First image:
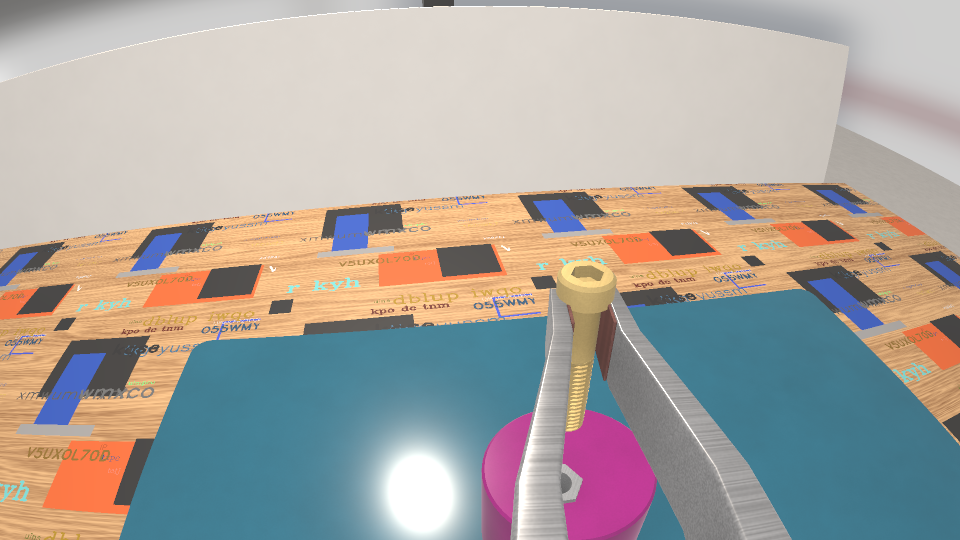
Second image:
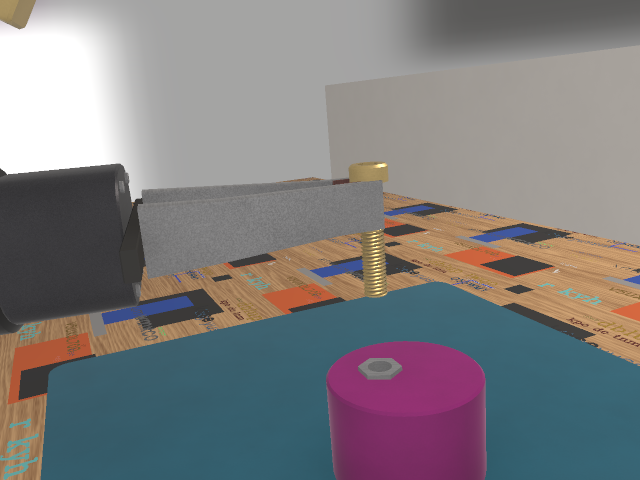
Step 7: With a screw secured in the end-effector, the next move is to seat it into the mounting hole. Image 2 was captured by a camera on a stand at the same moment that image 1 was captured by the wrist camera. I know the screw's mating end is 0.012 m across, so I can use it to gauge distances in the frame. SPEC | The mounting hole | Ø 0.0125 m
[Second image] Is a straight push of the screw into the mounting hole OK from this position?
Yes. It's lined up and straight, so push it straight in.
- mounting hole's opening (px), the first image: [557, 482]
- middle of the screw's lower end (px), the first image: [567, 420]
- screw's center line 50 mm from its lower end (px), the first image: [582, 313]
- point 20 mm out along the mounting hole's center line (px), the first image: [562, 453]
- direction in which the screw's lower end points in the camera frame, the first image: [0.00, 0.86, 0.50]
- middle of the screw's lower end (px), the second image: [375, 294]
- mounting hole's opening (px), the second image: [379, 366]
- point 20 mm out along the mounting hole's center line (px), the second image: [377, 330]
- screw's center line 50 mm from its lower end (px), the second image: [369, 195]
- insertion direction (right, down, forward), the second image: [0.08, 0.97, 0.24]
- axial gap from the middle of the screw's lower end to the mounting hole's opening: 39.3 mm
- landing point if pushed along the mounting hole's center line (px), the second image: [380, 366]
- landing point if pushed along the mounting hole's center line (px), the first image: [557, 482]
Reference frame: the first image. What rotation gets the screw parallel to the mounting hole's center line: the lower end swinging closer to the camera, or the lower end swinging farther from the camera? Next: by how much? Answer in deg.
0°
